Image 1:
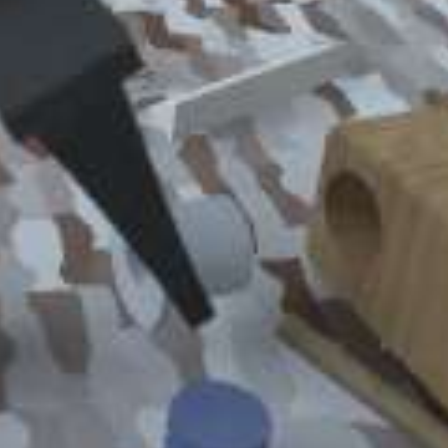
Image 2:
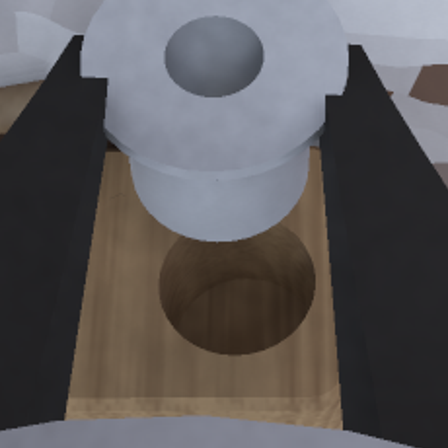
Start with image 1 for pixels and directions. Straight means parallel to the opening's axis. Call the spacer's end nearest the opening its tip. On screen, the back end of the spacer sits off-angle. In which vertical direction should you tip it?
Down
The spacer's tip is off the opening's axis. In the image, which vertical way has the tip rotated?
Down
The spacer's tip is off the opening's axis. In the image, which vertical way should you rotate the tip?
Up
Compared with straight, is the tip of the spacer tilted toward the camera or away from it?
The tip is tilted 2° toward the camera.
